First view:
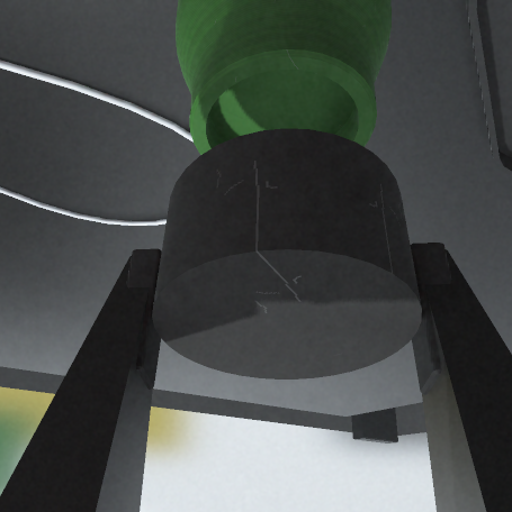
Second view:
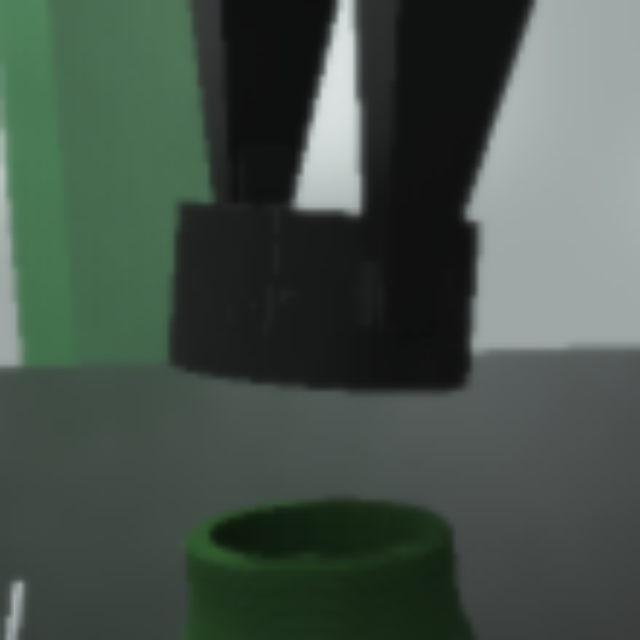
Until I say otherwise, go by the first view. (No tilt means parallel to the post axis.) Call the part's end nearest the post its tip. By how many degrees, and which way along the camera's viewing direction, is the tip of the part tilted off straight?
9° away from the camera
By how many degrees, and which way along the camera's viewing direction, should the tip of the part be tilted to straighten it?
9° toward the camera
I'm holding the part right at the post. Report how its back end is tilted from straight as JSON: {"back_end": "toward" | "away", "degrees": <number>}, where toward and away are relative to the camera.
{"back_end": "toward", "degrees": 9}
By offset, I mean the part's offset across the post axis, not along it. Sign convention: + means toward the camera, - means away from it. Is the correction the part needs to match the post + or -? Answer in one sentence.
The correction is -.
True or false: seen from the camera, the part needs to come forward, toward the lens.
False
